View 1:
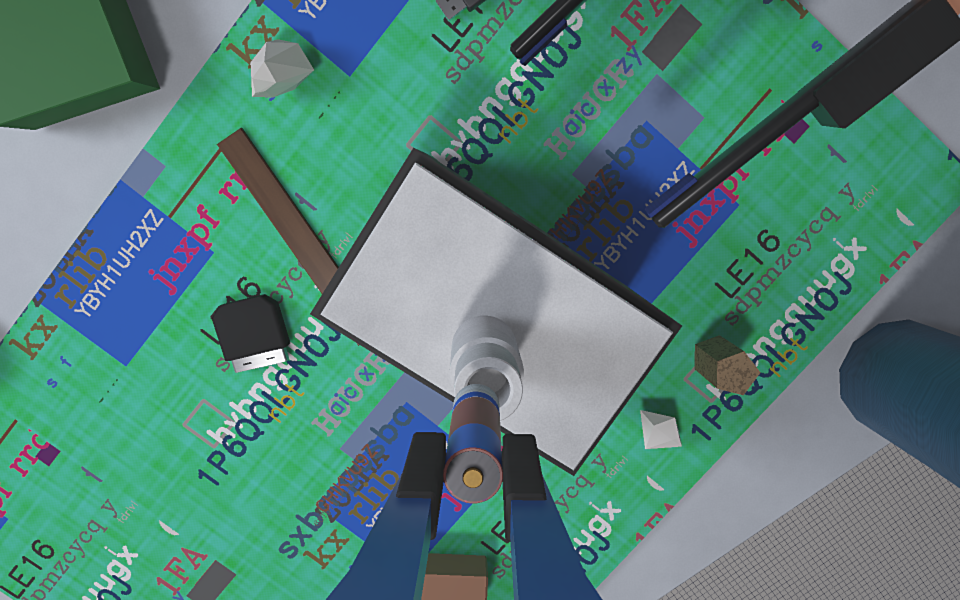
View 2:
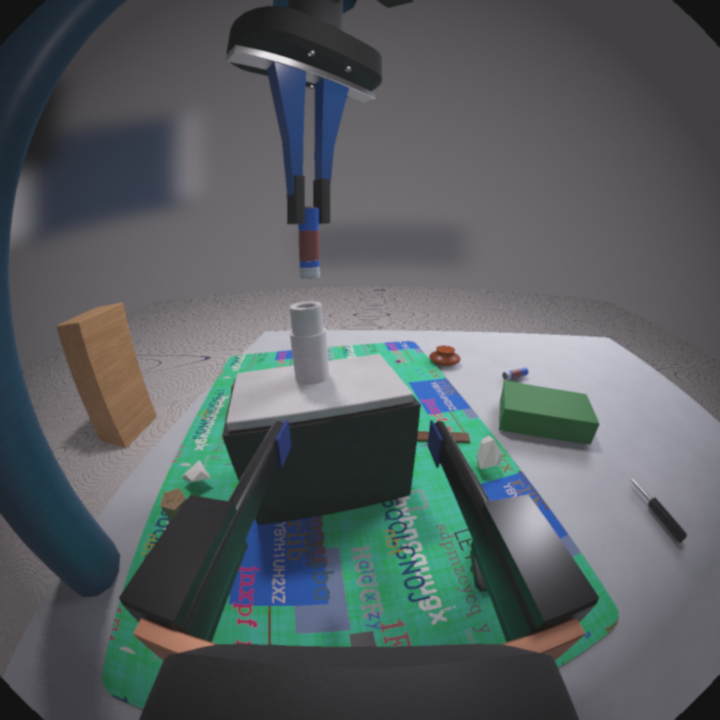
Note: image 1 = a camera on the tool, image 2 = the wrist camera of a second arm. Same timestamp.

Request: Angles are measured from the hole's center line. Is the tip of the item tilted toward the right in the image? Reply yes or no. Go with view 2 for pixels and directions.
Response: no

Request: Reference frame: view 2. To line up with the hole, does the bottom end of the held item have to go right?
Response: No

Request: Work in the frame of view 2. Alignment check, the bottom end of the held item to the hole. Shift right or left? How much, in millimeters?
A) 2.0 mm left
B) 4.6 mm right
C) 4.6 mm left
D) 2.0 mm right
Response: C

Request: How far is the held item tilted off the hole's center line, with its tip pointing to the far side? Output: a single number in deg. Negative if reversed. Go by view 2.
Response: -1

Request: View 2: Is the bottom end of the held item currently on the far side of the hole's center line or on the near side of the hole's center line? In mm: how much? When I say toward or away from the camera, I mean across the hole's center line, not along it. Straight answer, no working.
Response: Far side, 1.3 mm

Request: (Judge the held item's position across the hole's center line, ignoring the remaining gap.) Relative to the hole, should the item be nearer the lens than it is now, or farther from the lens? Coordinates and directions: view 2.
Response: Nearer

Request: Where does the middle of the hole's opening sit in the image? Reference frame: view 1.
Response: (488, 390)

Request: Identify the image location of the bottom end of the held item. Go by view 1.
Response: (476, 405)

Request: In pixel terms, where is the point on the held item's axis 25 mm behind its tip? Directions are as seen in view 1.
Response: (474, 436)

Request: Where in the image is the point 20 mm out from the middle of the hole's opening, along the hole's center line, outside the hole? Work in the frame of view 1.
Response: (490, 411)

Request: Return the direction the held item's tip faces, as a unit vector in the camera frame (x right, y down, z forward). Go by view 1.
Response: [0.01, -0.18, 0.98]

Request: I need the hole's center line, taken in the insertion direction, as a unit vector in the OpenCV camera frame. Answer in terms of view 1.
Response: [-0.02, -0.19, 0.98]

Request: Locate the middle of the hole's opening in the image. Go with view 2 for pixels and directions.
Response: (305, 305)

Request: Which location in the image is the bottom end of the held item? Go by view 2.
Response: (309, 277)

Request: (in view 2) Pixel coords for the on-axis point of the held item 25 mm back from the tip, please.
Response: (308, 243)

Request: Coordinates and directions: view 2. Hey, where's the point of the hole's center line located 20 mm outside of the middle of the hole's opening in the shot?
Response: (303, 278)

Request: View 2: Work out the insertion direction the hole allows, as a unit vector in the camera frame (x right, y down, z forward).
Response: [0.03, 0.91, 0.42]

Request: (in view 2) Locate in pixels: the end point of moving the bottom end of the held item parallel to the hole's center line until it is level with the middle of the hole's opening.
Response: (311, 304)

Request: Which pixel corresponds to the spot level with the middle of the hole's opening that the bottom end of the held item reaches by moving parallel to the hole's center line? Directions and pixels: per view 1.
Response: (475, 385)

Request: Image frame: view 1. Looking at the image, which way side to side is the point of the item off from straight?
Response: Right

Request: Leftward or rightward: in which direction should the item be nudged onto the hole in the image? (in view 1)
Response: Rightward

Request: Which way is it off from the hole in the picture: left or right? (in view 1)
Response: Left
